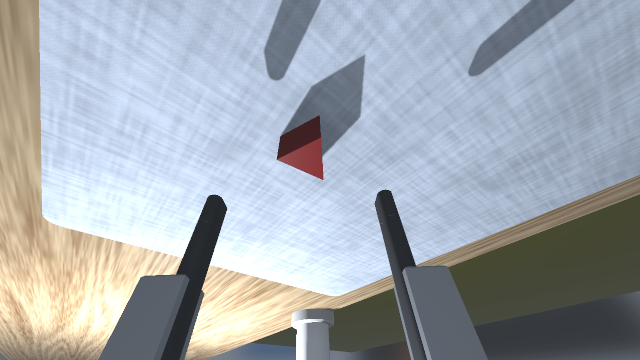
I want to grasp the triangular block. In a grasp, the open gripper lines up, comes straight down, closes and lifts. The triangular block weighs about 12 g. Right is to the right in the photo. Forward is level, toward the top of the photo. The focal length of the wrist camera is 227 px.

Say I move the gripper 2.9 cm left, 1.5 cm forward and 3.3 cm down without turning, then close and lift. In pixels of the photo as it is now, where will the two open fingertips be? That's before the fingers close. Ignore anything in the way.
[187, 150] and [327, 147]

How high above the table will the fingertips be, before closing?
1.3 cm

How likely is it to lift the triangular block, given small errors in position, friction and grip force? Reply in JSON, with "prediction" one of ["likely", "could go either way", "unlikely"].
{"prediction": "likely"}

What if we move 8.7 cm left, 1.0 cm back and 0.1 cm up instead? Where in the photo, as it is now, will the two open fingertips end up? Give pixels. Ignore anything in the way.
[91, 217] and [239, 213]

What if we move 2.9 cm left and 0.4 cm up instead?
[174, 208] and [328, 204]

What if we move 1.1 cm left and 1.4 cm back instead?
[214, 216] and [355, 211]

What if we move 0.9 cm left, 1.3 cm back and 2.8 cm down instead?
[227, 184] and [352, 181]
